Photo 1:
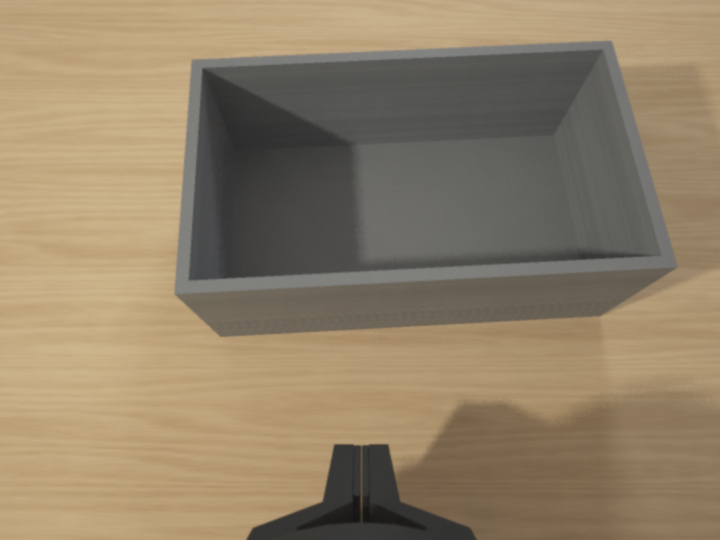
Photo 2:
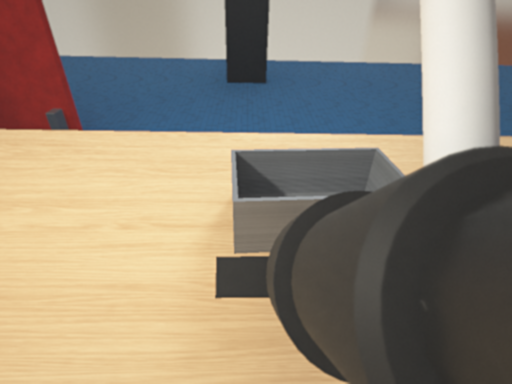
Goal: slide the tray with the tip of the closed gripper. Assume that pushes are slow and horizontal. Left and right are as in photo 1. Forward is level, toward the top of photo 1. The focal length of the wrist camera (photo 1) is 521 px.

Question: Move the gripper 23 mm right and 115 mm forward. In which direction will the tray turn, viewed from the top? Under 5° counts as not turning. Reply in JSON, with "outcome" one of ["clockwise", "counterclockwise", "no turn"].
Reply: {"outcome": "no turn"}

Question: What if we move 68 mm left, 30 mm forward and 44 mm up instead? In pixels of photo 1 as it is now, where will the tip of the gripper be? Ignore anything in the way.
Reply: [78, 344]

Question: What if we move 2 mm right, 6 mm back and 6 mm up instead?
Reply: [369, 495]

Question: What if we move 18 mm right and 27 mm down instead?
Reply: [412, 472]

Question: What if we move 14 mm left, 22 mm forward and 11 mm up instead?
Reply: [314, 393]
